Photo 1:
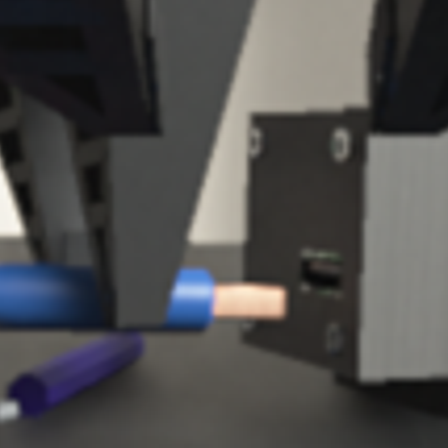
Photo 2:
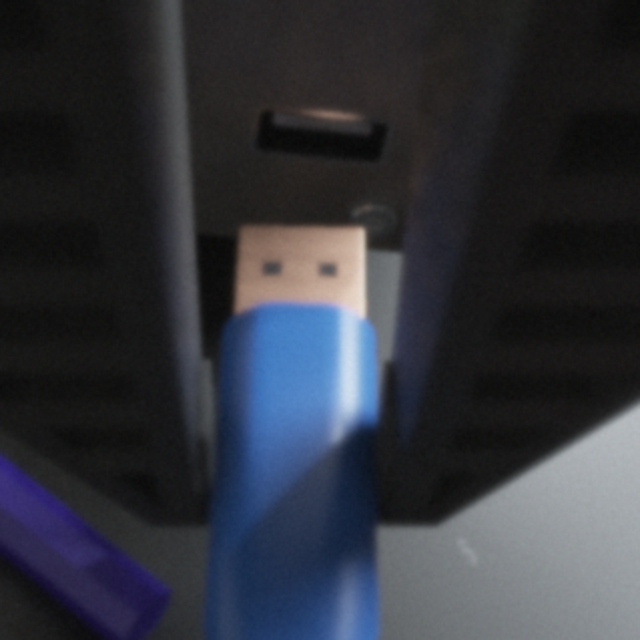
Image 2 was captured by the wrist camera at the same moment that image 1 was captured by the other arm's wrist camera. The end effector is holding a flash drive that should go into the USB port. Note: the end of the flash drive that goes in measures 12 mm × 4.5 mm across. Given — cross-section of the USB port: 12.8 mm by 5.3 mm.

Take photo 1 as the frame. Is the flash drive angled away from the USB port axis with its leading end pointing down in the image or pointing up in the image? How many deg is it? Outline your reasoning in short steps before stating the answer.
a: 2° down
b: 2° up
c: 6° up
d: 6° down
Leading end at x=265, y=303
30 mm back along its center line: x=87, y=299
If it were straight, that would be at x=88, y=306
The difference has a component of 7.5 px up in the image
At about 6.67 px/mm, that's 7.5 / 6.67 = 1.1 mm
Its rear end leans asin(1.1 / 30) = 2° that way, so its leading end points down in the image
=> a

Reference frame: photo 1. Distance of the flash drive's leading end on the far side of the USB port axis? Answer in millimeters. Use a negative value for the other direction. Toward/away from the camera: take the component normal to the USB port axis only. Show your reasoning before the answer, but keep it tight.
Photo 1: leading end at x=265, y=303, USB port at x=321, y=273
Photo 2: leading end at x=300, y=242, USB port at x=321, y=136
Let g be the gap along the axis, d the offset away from photo 1's camera, and s the offset downward in photo 1
s ≈ 4.8 mm
In photo 1 it looks 8.9 mm out along the axis: 0.86 g + 0.5 d - 0.01 s = 8.9
In photo 2 it looks -2.1 mm across the axis (right is positive): -1.0 d - 0.06 s = -2.1
Solving: g = 9.4 mm, d = 1.8 mm
=> 1.8

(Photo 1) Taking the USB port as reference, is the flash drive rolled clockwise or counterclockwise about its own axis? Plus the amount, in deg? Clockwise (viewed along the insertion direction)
7° counterclockwise

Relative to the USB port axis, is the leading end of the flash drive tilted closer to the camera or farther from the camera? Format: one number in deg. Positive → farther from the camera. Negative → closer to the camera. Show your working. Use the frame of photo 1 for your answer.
Leading end at x=265, y=303
30 mm back along its center line: x=87, y=299
If it were straight, that would be at x=88, y=306
The difference has a component of 1.4 px farther from the camera
At about 2.4 px/mm, that's 1.4 / 2.4 = 0.6 mm
Its rear end leans asin(0.6 / 30) = 1° that way, so its leading end points closer to the camera
=> -1
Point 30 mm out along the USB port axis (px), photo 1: x=150, y=274
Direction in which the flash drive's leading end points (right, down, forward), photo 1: [0.90, 0.07, 0.43]
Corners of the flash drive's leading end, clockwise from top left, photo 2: x=239, y=223, x=363, y=227, x=360, y=260, x=240, y=257
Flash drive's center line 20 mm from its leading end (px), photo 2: x=296, y=405
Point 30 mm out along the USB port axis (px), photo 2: x=323, y=385
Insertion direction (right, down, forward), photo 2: [0.01, -0.87, 0.49]
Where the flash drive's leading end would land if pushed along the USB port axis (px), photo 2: x=301, y=172
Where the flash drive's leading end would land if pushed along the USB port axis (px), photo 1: x=316, y=302
